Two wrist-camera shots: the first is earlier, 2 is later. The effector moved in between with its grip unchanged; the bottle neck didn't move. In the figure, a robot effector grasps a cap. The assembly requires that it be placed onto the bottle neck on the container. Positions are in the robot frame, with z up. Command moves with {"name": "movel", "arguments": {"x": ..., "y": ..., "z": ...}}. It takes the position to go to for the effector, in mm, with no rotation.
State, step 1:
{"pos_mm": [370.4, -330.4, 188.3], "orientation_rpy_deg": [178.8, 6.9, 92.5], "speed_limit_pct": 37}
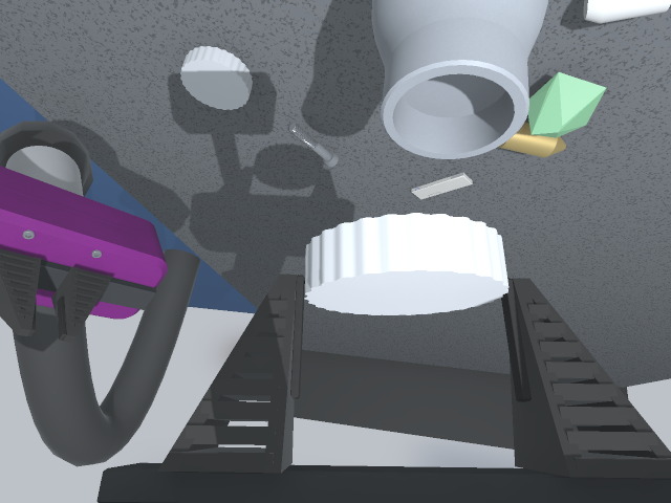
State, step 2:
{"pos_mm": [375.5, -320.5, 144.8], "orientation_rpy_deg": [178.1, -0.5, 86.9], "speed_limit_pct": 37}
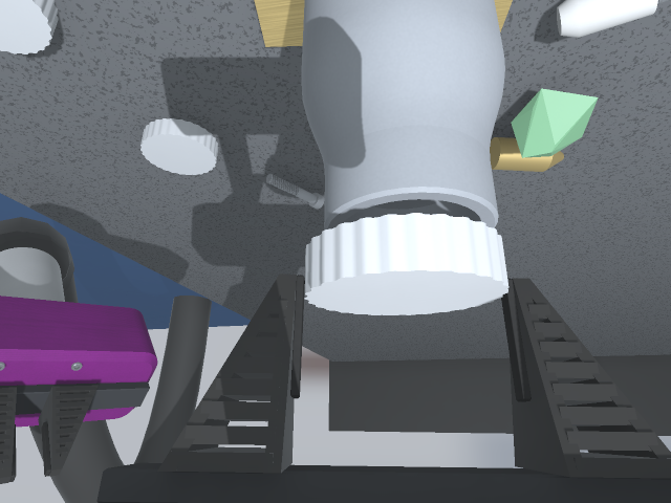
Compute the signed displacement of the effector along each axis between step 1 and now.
[5.1, 9.9, -43.5]
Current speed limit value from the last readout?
37%
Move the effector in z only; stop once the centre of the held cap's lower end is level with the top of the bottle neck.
{"name": "movel", "arguments": {"x": 375.5, "y": -320.5, "z": 139.8}}
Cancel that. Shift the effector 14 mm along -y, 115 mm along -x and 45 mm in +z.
{"name": "movel", "arguments": {"x": 260.5, "y": -334.5, "z": 189.8}}
